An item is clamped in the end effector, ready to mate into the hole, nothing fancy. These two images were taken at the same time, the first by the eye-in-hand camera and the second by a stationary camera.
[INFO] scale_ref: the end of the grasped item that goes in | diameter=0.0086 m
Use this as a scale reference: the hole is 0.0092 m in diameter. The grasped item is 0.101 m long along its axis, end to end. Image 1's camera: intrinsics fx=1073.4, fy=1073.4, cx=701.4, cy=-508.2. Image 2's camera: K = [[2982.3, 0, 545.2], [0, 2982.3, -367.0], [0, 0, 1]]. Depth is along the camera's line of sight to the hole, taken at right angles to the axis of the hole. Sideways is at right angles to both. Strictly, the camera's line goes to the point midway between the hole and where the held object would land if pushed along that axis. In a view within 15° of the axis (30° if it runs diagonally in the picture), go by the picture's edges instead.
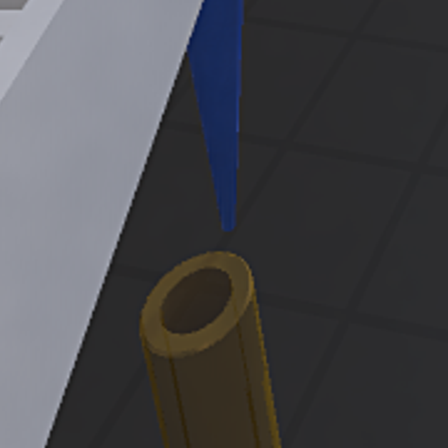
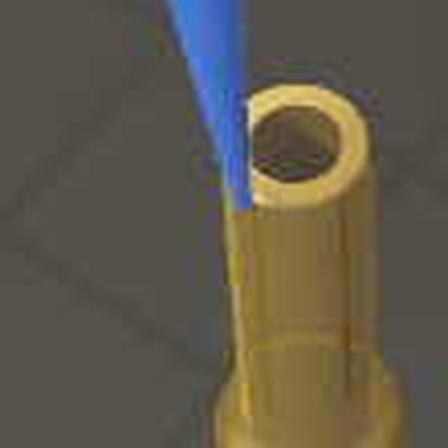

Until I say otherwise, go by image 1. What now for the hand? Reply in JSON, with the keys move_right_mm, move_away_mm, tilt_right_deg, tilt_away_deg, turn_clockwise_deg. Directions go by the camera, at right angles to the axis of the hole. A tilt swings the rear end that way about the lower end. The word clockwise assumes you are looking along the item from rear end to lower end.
{"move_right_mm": -5.6, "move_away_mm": -7.5, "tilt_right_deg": -3, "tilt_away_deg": 2, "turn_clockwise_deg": 0}
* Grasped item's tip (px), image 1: (228, 226)
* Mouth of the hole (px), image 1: (196, 300)
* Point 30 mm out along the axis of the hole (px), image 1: (165, 133)
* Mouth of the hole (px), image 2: (295, 143)
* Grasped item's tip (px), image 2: (242, 202)
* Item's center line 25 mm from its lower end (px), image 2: (212, 32)
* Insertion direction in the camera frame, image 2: [-0.03, 0.71, 0.71]
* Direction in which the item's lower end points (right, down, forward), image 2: [0.04, 0.73, 0.68]
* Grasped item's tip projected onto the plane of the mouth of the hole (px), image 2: (243, 214)
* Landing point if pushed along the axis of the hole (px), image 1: (230, 236)
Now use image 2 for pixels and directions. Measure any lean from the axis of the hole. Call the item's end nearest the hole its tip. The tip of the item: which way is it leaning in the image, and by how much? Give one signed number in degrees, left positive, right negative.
-4°
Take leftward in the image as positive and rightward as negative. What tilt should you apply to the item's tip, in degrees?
4°
